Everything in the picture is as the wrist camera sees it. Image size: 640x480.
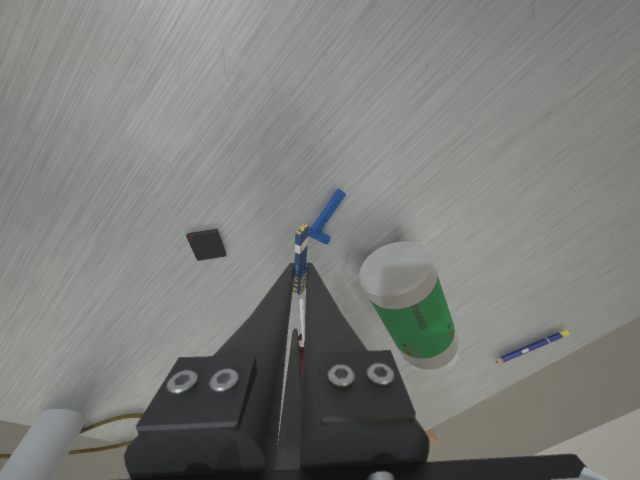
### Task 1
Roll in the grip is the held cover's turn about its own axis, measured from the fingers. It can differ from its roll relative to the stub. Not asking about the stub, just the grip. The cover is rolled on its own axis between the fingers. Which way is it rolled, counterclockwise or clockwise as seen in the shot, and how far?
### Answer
Clockwise, 27°
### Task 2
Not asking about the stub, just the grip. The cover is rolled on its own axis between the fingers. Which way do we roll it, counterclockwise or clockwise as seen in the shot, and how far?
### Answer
Counterclockwise, 27°
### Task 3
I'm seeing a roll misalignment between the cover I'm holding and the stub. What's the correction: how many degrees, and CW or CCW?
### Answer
27° CCW
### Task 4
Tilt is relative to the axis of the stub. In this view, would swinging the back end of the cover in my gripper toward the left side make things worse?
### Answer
No
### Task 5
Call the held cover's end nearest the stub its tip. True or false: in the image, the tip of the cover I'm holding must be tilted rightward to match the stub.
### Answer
True
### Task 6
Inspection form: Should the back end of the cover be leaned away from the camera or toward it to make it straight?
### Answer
The back end should be leaned 10° away from the camera.
